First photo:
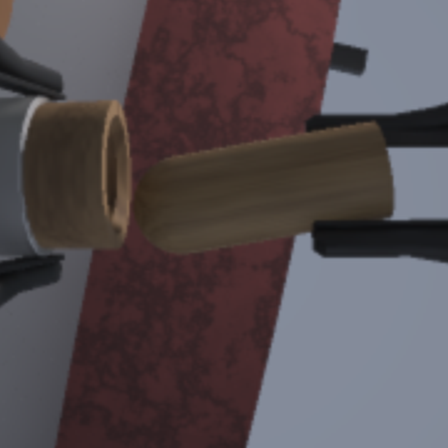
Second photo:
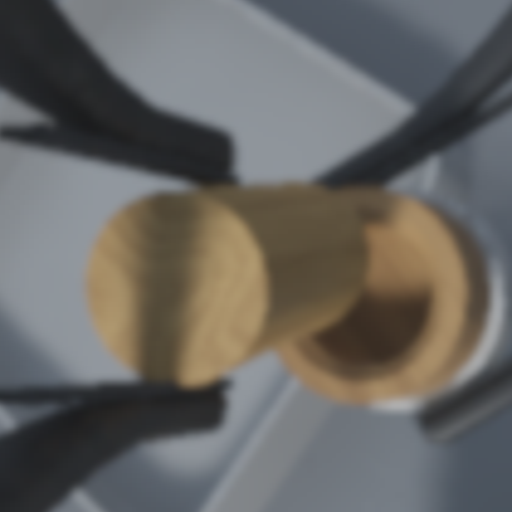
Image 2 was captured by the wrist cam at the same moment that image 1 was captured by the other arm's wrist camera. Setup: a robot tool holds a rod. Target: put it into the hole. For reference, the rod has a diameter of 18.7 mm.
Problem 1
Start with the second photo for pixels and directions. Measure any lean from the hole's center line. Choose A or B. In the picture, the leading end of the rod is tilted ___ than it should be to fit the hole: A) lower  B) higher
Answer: B

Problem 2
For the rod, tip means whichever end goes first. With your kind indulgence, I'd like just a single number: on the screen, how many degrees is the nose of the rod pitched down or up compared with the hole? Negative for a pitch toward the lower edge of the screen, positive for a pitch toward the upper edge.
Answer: +7°

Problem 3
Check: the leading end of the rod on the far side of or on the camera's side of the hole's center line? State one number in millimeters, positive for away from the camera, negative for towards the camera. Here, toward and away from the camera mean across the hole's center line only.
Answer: +5.7

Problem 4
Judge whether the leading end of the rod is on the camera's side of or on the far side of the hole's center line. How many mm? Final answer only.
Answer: Far side, 5.7 mm

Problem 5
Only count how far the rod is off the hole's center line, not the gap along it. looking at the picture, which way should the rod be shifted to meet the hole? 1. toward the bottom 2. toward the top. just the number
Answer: 1

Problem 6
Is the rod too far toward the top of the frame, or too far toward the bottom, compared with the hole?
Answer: Too far toward the top

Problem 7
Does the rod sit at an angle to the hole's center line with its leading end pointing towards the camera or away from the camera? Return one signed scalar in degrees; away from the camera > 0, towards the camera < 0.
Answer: +6

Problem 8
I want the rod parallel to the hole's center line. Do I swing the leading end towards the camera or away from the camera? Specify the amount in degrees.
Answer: Towards, 6°

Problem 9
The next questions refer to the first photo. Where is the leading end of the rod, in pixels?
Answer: [135, 213]

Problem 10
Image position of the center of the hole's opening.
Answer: [117, 174]

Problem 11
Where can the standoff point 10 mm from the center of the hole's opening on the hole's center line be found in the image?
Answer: [169, 173]

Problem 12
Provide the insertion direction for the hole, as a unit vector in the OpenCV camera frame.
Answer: [-1.00, 0.01, 0.10]

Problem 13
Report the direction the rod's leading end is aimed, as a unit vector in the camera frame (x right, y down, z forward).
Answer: [-0.98, 0.17, 0.11]

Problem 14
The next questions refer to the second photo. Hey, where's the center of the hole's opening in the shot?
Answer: [359, 295]

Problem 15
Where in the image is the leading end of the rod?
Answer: [315, 251]

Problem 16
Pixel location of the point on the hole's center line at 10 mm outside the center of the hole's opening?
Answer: [332, 292]

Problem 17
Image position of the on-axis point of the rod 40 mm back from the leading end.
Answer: [204, 280]

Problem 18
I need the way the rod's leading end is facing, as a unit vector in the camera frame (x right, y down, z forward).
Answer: [0.19, -0.17, 0.97]

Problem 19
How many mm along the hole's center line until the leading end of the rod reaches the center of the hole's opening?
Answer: 3.1 mm

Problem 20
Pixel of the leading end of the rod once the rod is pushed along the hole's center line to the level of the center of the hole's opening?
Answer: [324, 252]

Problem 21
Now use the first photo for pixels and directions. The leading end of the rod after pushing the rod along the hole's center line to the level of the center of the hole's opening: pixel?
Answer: [119, 213]

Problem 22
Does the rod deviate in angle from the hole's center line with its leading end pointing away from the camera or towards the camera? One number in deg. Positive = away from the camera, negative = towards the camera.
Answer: 0
